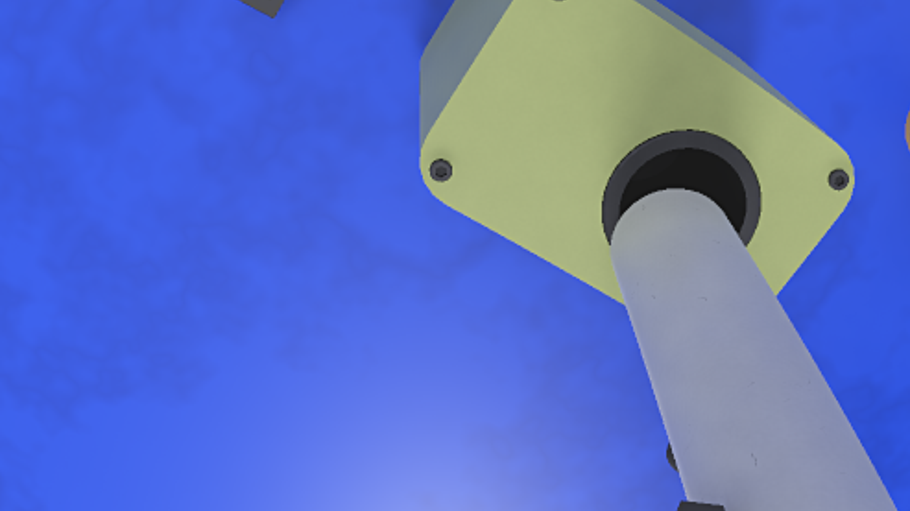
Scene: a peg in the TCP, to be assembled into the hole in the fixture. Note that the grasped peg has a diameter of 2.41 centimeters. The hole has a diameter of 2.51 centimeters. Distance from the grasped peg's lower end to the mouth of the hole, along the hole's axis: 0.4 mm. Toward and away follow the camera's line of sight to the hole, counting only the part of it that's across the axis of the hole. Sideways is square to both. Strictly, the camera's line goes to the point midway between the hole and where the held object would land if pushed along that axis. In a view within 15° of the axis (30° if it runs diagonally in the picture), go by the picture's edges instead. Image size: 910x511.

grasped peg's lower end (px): (672, 247)
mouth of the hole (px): (683, 210)
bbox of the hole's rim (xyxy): [619, 148, 746, 269]
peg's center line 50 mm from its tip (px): (736, 386)
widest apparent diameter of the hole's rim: 130 px
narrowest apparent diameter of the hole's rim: 118 px
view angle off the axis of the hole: 26°
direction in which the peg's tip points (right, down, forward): [0.02, -0.53, 0.85]
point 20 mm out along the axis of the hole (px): (710, 255)
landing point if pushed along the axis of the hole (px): (671, 246)
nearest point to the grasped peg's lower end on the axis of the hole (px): (684, 211)

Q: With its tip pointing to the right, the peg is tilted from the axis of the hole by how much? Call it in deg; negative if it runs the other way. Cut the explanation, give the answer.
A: 1

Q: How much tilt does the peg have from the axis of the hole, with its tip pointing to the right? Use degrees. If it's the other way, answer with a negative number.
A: 1

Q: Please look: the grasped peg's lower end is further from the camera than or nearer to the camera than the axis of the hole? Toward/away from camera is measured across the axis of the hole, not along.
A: further

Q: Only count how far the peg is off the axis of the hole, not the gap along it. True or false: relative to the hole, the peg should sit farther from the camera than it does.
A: False

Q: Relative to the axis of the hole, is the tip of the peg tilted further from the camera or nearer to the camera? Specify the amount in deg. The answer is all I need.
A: further, 1°
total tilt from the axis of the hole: 1°
